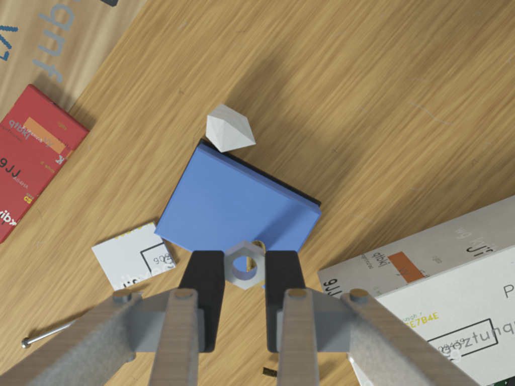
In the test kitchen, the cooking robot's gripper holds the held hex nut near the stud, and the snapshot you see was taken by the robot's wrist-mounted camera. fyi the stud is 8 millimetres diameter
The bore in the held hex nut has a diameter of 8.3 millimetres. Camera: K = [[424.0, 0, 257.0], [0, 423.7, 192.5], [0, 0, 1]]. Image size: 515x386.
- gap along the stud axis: 8.0 mm
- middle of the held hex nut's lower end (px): (245,260)
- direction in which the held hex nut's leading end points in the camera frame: [0.00, -0.23, 0.97]
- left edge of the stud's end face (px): (245,277)

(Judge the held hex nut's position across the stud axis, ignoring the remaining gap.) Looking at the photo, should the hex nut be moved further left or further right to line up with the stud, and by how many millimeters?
Further right, 4.2 mm

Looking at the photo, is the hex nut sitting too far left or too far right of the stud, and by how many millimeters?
Too far left, 4.2 mm
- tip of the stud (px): (256,278)
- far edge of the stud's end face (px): (256,288)
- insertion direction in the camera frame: [0.00, -0.23, 0.97]
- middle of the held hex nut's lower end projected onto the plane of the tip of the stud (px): (245,251)

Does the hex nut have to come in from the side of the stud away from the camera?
No
